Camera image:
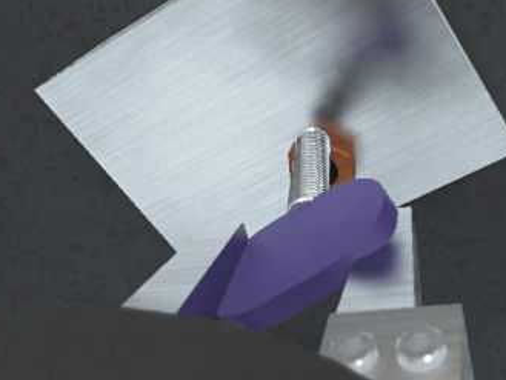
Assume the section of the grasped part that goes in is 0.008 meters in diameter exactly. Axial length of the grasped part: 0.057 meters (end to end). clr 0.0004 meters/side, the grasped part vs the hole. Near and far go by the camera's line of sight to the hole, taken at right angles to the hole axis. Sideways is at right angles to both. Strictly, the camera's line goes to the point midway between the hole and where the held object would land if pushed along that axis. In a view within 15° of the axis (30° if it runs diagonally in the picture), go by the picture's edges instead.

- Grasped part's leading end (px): (313, 143)
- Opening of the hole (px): (320, 171)
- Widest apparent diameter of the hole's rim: 37 px
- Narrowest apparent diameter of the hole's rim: 31 px
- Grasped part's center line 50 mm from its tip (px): (301, 273)
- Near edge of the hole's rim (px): (326, 156)
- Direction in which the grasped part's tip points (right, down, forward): [-0.11, -0.42, 0.90]
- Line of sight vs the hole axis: 32°
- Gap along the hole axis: 1 mm
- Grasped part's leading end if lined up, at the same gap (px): (319, 173)
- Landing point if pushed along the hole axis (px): (314, 141)
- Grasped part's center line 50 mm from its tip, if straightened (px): (250, 284)

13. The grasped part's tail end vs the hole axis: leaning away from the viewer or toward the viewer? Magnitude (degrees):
Toward, 6°

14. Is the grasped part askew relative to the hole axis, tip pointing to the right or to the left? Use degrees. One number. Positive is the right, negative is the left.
-8

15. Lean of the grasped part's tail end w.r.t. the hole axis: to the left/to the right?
Right

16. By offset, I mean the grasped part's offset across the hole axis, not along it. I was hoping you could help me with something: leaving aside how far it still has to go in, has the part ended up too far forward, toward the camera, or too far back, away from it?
forward

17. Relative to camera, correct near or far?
Far
